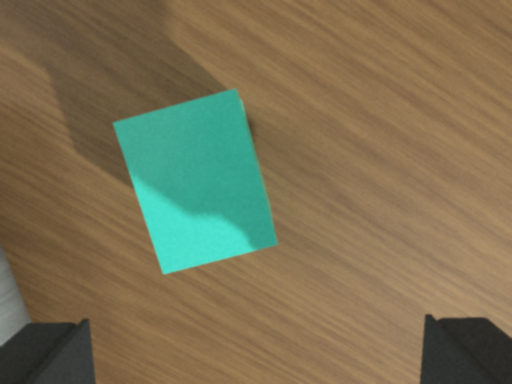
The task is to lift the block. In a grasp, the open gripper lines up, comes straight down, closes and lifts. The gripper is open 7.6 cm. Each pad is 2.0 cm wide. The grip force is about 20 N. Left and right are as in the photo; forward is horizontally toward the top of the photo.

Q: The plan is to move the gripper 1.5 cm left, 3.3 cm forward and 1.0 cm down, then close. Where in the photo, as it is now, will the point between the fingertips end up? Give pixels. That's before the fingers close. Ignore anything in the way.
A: (195, 206)

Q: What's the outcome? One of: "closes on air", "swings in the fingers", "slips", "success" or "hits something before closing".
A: closes on air
